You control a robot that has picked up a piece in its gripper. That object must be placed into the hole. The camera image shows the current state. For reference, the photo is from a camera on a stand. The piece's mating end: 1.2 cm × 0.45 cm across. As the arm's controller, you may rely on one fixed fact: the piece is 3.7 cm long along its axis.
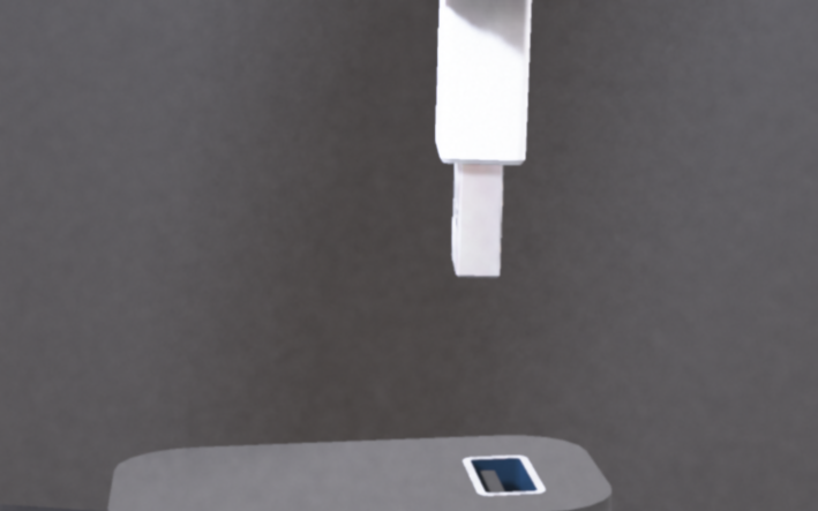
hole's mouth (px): (503, 475)
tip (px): (475, 267)
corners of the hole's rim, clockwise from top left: (469, 459), (519, 457), (538, 491), (485, 493)
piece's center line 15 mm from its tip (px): (479, 126)
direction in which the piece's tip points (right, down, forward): [-0.04, 0.98, 0.21]
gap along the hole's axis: 15.6 mm

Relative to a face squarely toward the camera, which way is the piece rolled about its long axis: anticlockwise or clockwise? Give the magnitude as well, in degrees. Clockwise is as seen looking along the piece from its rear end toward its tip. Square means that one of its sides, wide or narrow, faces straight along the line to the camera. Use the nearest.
3° anticlockwise

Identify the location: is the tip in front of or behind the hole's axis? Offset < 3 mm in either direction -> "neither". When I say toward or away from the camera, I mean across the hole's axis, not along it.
behind

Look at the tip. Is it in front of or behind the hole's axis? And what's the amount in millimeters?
26.7 mm behind

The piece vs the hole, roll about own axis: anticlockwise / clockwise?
clockwise
